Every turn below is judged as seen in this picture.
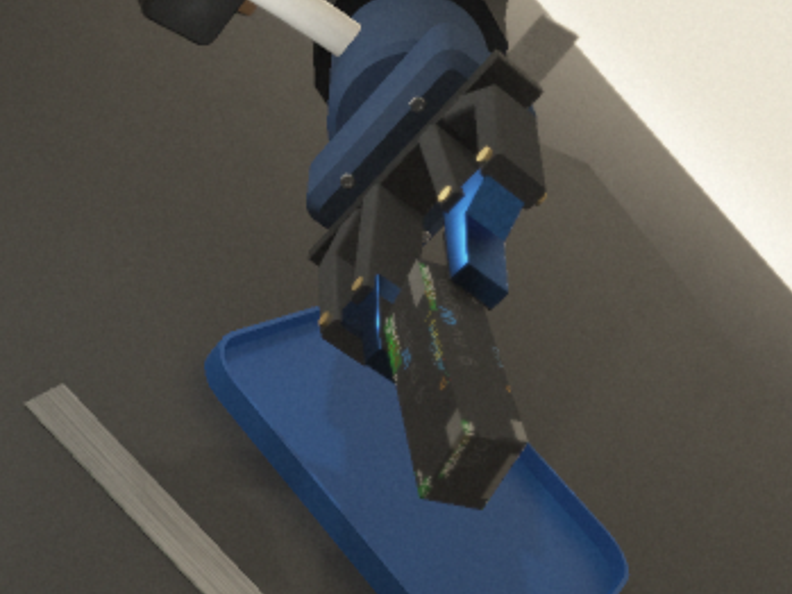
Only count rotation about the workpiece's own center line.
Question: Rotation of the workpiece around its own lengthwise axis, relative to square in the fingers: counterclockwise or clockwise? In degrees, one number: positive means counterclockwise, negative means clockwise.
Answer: 17
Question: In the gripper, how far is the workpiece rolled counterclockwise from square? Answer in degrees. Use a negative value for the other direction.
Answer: 17
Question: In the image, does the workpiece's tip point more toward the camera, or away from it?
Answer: toward
